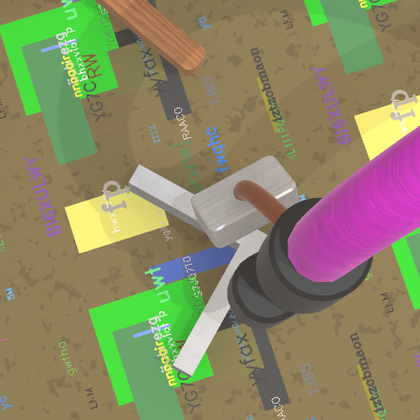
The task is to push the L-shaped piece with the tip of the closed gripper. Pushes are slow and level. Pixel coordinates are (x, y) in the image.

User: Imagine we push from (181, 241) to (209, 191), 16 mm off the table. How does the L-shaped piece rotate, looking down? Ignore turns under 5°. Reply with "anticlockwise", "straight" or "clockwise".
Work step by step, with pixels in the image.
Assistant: In the image, it goes mostly up.
The center of mass is at (206, 260).
The push's line passes left of the center of mass.
Pushing up, left of the center of mass, turns it clockwise.
Answer: clockwise
